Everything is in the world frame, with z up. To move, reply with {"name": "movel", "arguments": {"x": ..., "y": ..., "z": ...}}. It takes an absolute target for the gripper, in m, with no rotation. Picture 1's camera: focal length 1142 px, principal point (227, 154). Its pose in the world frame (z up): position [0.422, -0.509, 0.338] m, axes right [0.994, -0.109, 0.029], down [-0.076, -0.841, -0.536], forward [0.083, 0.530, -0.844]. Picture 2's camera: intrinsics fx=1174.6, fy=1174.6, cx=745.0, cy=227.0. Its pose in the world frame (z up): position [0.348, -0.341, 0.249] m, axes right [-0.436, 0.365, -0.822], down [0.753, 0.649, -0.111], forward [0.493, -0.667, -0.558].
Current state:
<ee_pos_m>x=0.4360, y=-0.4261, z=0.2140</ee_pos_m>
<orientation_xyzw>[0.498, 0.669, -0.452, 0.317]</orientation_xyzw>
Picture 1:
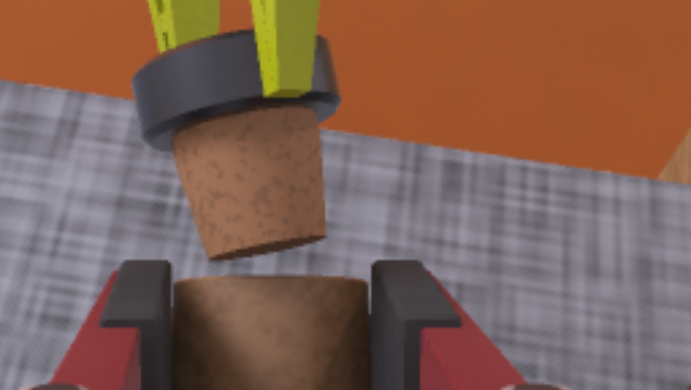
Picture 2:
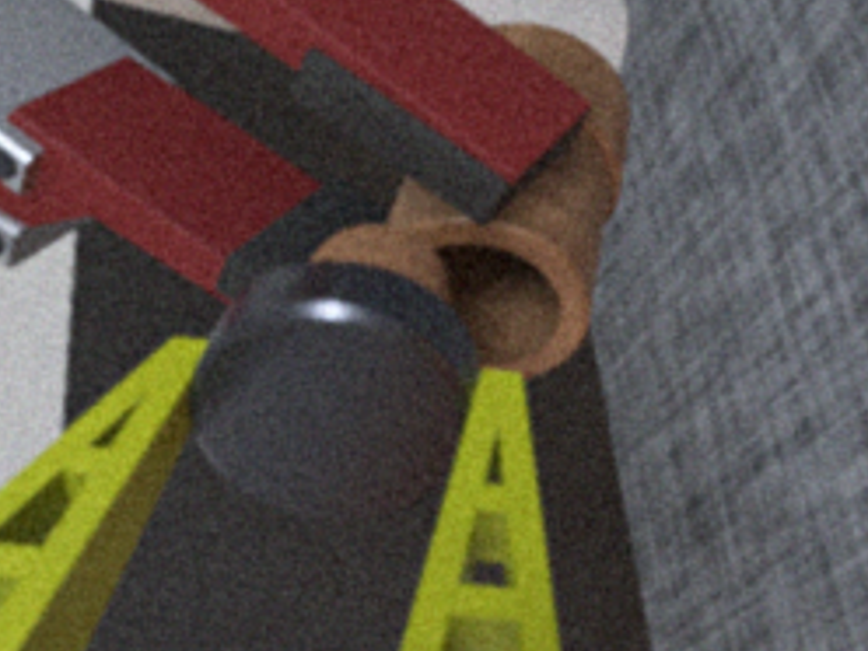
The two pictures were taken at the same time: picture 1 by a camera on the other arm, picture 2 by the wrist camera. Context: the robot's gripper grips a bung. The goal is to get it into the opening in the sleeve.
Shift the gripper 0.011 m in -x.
{"name": "movel", "arguments": {"x": 0.4250, "y": -0.4261, "z": 0.2140}}
